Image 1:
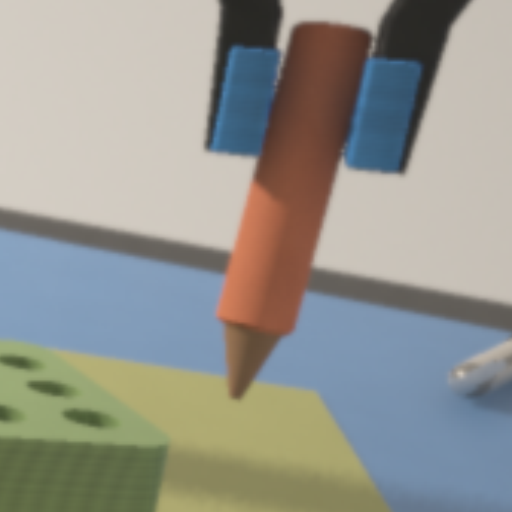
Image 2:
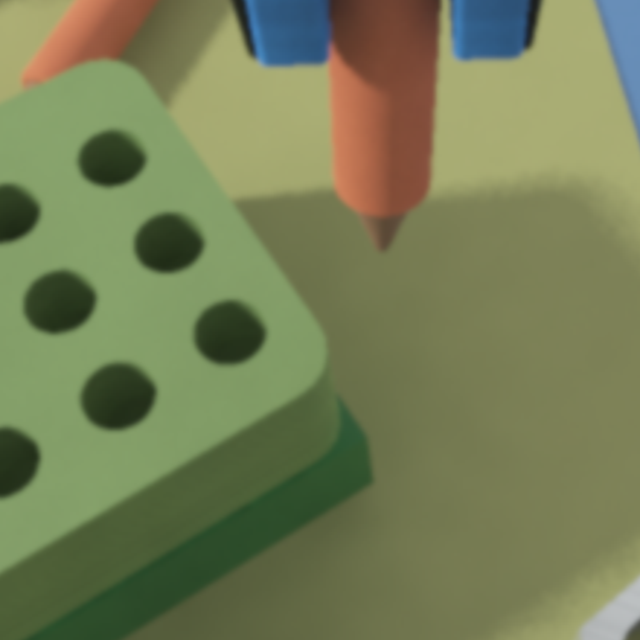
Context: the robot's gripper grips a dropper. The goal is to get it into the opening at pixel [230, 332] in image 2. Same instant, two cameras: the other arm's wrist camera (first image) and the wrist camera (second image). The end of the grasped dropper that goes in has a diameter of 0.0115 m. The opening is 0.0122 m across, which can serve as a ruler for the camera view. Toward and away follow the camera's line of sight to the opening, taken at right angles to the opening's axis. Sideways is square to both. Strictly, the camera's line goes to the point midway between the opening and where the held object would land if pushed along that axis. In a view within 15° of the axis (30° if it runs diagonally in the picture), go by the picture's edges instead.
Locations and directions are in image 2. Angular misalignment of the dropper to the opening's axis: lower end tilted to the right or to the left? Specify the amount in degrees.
left, 4 degrees
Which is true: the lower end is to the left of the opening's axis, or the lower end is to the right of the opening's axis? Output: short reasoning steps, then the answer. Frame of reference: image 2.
Lower end at [382, 246], opening at [230, 332]
Gap along the axis ≈ 7.8 mm
Pushed straight in, it lands at [383, 270]
Its miss has a component of 163.2 px to the right
Scale that way ≈ 5.98 px/mm
Offset = 163.2 / 5.98 = 27.3 mm
=> right
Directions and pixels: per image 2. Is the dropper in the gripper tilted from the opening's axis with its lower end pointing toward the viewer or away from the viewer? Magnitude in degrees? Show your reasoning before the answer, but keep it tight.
If it were straight, the dropper would be seen about 31° from end-on
It's seen about 39° from end-on
Its tail end leans 39 - 31 = 8° away from the viewer, so its lower end points toward the viewer
=> toward, 8 degrees
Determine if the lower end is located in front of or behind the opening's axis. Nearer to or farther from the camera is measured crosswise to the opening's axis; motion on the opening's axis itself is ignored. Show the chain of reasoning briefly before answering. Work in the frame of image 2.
Image 2: lower end at [382, 246], opening at [230, 332]
Image 1: lower end at [234, 398], opening at [91, 418]
Let g be the gap along the axis, d the offset away from image 2's camera, and s the offset to the right in image 2
s ≈ 27.3 mm
In image 2 it looks 5.6 mm out along the axis: 0.47 g + 0.87 d - 0.13 s = 5.6
In image 1 it looks 9.8 mm out along the axis: 0.96 g + 0.28 d + 0.02 s = 9.8
Solving: g = 7.8 mm, d = 6.3 mm
=> behind
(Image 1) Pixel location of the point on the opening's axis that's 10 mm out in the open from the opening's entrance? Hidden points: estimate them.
[99, 374]
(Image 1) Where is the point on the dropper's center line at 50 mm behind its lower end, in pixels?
[296, 165]
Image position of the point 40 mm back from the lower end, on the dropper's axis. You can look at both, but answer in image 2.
[383, 60]
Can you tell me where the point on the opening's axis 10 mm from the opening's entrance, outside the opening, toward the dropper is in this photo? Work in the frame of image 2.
[220, 303]
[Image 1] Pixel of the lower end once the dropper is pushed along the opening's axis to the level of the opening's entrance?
[227, 433]
